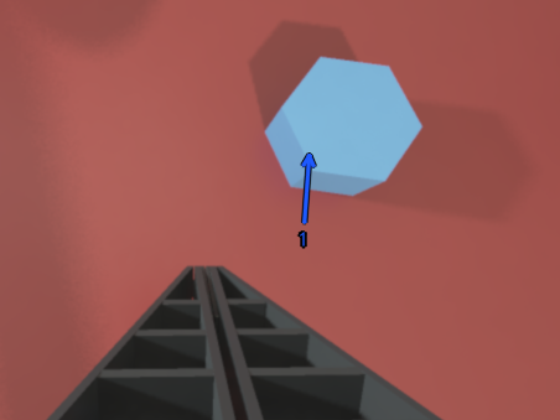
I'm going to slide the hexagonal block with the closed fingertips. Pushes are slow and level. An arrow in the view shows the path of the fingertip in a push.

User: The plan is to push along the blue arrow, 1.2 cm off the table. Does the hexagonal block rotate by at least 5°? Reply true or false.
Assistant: true
